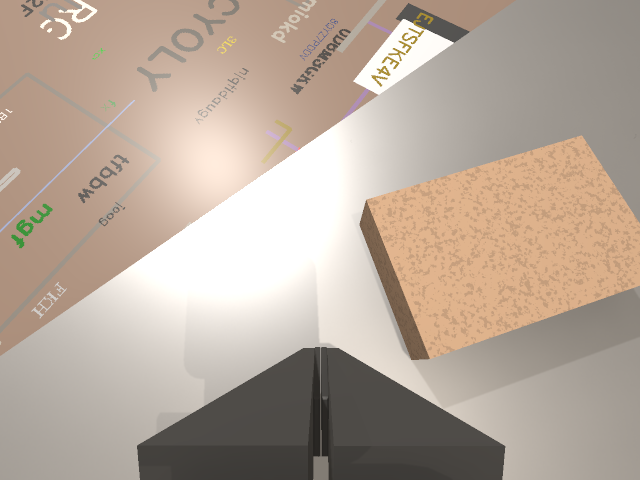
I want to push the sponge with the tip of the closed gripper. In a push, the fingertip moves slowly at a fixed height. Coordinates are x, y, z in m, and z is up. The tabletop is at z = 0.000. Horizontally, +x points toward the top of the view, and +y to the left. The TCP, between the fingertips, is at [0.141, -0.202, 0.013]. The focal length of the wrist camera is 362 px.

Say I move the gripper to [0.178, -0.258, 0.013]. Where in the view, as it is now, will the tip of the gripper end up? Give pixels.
[466, 266]

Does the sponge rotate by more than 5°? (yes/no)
no
